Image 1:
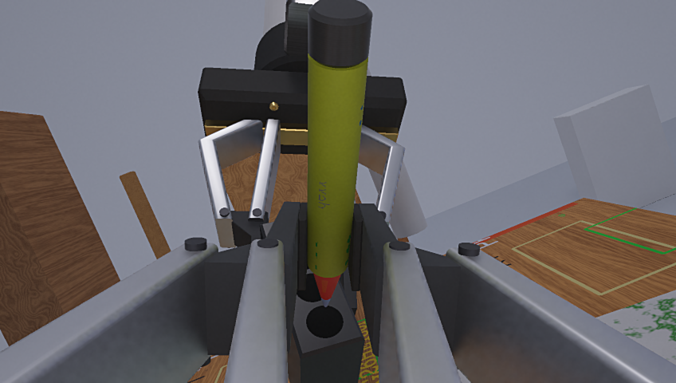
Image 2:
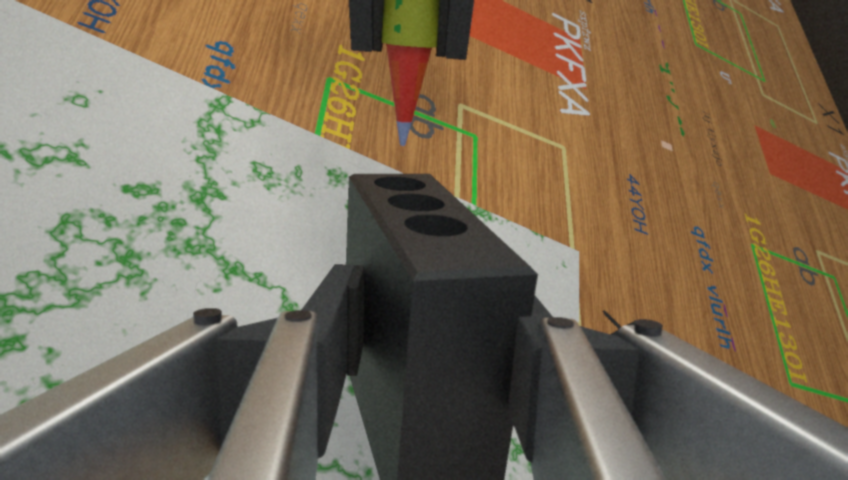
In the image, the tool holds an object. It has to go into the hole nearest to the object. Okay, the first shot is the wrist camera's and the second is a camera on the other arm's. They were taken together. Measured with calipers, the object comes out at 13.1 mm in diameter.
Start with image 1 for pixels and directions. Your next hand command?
It's lined up and straight, so slide it straight in.
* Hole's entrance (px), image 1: (324, 321)
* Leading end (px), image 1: (325, 305)
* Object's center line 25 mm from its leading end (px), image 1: (327, 260)
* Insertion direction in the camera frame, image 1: [-0.05, 0.74, 0.67]
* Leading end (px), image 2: (402, 145)
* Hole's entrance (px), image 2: (400, 183)
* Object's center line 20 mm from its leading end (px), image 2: (407, 64)
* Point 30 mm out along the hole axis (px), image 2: (407, 64)
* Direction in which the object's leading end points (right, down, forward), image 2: [-0.08, 0.93, 0.36]
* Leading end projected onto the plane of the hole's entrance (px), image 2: (400, 183)
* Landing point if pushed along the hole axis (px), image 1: (324, 321)
